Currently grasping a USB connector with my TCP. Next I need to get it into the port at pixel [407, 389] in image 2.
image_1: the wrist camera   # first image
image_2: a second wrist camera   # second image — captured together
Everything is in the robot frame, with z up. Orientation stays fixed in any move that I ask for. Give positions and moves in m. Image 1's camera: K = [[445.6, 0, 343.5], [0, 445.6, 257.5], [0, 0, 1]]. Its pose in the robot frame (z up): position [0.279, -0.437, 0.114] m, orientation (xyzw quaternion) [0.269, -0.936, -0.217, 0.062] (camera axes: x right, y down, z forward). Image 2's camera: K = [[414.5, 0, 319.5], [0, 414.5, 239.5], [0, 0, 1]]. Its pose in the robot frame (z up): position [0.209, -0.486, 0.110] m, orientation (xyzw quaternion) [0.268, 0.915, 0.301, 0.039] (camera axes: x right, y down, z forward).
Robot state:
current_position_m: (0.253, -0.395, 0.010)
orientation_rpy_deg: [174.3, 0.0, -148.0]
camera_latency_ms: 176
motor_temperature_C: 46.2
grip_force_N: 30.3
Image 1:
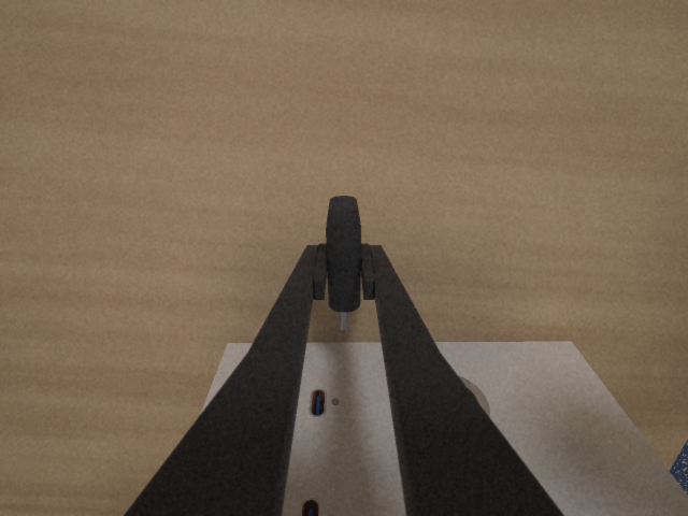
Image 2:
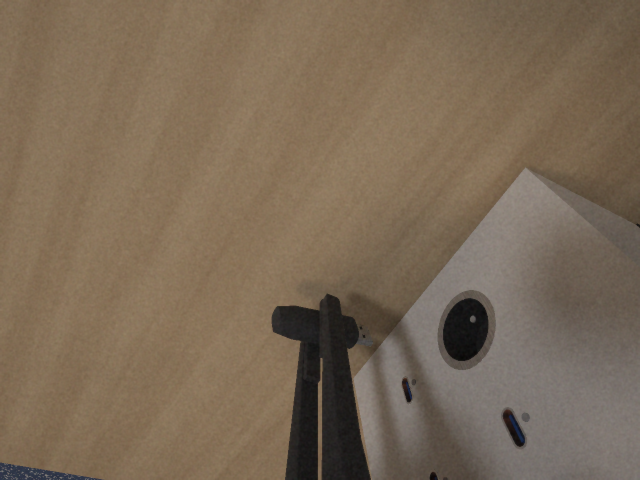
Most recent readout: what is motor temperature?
46.2 C
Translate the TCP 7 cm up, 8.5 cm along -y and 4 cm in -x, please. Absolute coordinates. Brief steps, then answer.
Now at (0.253, -0.395, 0.010)
Move by (-0.040, -0.085, 0.070)
x: 0.253 - 0.040 = 0.213
y: -0.395 - 0.085 = -0.480
z: 0.010 + 0.070 = 0.080
Answer: (0.213, -0.480, 0.080)
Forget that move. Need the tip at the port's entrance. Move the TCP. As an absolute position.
(0.250, -0.377, 0.023)
